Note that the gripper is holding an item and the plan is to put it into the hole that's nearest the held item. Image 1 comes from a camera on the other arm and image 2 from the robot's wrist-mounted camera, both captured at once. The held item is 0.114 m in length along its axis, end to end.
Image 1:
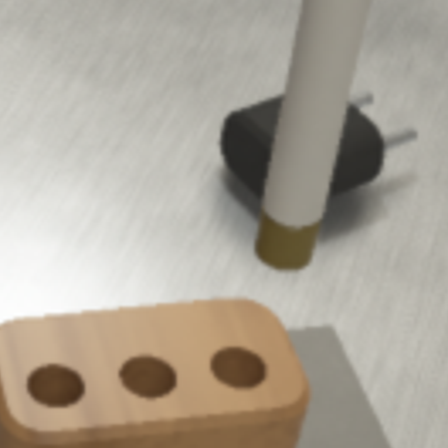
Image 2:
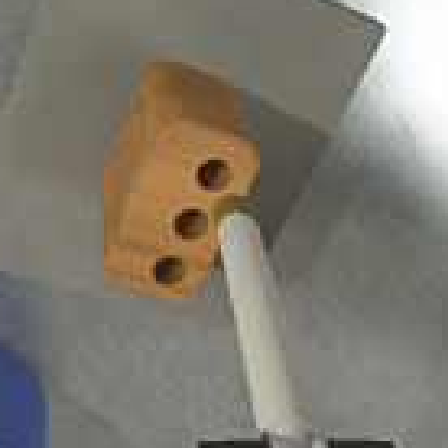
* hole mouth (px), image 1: [238, 367]
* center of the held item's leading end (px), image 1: [282, 255]
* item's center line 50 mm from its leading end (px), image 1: [332, 20]
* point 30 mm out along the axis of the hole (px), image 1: [265, 252]
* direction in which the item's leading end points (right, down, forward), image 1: [-0.05, 0.79, 0.62]
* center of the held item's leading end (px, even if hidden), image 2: [231, 209]
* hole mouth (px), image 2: [214, 175]
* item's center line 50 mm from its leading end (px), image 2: [259, 318]
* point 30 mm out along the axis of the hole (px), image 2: [230, 225]
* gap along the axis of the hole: 28.1 mm
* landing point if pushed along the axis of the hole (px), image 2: [216, 164]
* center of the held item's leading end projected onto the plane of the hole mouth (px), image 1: [256, 362]
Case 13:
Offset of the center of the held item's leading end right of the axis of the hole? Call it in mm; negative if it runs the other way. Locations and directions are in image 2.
1.8
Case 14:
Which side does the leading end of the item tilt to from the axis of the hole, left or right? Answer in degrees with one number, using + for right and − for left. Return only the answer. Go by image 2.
2
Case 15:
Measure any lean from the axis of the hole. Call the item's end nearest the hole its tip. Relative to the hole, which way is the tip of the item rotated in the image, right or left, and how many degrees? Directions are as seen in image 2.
Right, 2 degrees
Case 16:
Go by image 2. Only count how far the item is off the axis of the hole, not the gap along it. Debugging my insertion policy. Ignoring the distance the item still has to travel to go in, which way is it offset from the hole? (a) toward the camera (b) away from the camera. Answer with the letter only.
a
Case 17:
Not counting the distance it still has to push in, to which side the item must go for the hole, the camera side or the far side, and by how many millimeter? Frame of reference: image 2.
To the far side, 3.4 mm.
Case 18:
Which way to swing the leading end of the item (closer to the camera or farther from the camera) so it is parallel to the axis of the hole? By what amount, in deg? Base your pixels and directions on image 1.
farther, 1 deg
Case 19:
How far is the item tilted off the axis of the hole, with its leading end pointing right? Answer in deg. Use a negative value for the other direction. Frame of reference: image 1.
1
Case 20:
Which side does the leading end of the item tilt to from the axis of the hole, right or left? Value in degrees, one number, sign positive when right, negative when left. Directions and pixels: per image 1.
1
